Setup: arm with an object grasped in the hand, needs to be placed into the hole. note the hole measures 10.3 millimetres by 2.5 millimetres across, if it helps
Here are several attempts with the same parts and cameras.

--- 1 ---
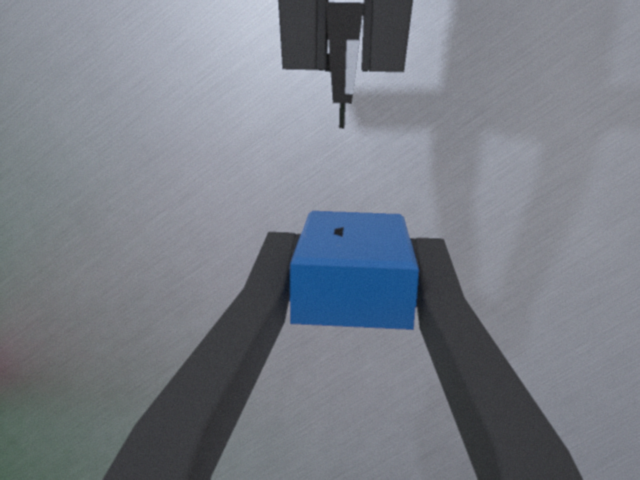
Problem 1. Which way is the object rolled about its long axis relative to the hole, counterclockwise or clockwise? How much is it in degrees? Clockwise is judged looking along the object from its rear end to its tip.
0 degrees
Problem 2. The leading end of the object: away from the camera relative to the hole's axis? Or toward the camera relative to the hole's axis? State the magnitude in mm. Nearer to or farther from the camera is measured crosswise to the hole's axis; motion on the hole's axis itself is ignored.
0 mm
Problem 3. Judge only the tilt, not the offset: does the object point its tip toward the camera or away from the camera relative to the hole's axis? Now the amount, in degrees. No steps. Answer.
0 degrees
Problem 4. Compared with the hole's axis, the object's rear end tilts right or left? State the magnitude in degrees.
0 degrees
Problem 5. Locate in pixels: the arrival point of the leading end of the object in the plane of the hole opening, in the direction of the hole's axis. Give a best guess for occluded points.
(338, 231)

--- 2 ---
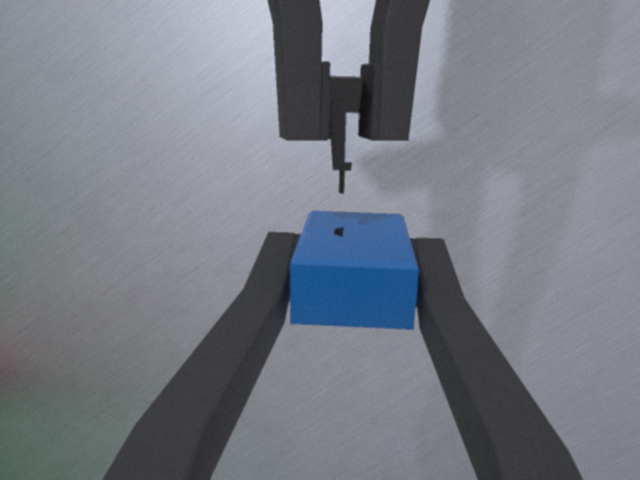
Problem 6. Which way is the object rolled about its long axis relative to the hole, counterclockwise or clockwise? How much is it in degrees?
0 degrees
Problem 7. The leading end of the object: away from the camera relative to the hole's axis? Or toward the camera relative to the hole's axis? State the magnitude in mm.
0 mm
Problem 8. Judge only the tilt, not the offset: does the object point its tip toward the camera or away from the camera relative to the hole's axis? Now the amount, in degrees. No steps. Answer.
0 degrees
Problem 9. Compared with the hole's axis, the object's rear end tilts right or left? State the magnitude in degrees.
0 degrees
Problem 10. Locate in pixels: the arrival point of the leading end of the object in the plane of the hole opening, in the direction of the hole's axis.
(340, 231)

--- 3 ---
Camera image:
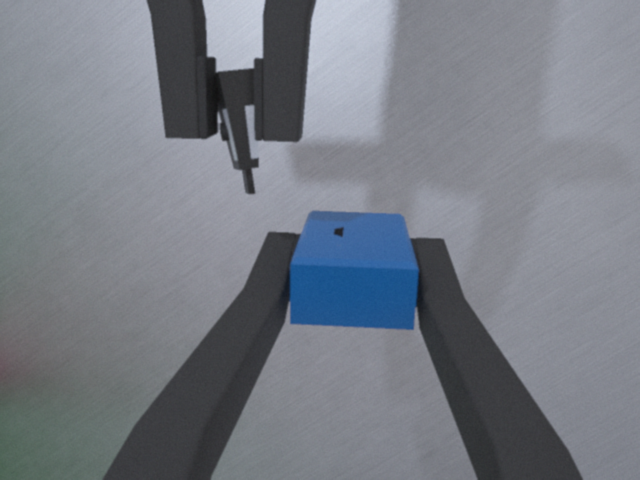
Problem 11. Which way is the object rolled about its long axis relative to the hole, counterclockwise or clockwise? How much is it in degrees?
22 degrees counterclockwise
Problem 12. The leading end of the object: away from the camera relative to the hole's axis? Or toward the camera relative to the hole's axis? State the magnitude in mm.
7 mm toward
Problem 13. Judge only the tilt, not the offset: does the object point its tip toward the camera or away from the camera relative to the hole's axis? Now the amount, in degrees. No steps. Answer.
6 degrees toward
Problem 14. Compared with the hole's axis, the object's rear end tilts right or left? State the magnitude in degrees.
8 degrees left
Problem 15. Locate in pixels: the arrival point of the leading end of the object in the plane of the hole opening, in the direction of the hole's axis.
(250, 238)

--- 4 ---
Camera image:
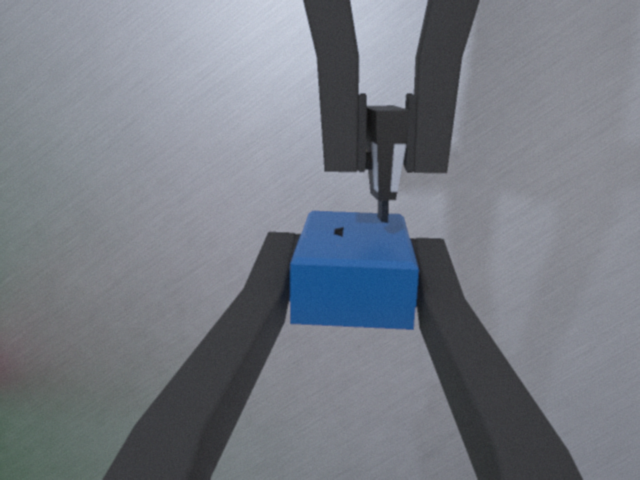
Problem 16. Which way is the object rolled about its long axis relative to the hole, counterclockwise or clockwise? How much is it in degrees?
12 degrees counterclockwise
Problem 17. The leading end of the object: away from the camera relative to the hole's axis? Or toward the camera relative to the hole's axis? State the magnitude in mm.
1 mm toward
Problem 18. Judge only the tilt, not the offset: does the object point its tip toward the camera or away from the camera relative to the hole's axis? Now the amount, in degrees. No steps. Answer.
0 degrees
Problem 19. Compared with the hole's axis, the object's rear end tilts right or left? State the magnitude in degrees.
1 degree left
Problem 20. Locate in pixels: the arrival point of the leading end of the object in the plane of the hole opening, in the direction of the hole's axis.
(381, 233)

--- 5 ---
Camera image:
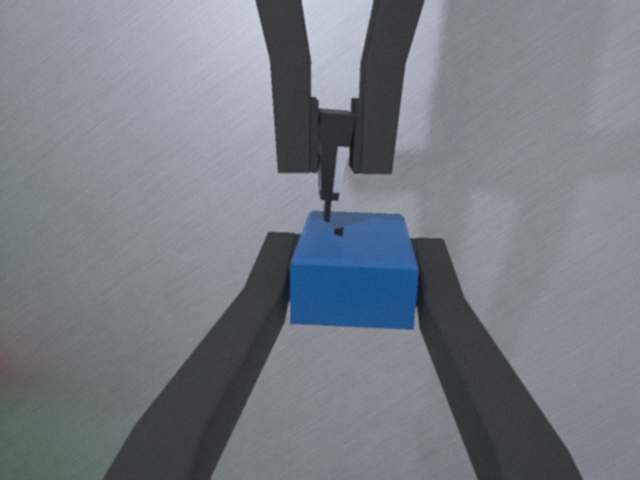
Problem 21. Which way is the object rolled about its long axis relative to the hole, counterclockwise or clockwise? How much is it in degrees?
7 degrees counterclockwise
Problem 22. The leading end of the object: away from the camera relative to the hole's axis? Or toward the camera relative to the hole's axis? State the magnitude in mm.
4 mm away
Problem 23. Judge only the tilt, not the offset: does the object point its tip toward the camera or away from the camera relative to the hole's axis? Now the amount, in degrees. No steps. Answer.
1 degree toward
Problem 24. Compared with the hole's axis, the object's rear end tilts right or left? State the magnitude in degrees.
4 degrees right
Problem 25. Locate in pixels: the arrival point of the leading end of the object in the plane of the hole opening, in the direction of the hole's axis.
(325, 227)
